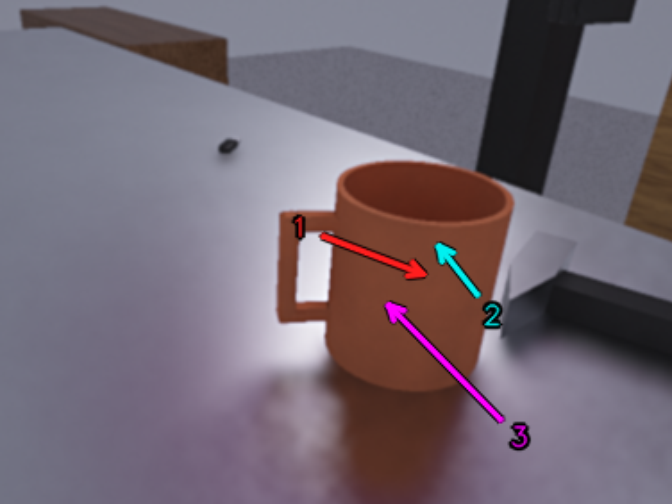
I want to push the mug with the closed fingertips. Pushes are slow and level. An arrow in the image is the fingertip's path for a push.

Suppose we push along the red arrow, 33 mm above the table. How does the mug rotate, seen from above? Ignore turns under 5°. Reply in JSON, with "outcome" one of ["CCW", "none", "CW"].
{"outcome": "CW"}
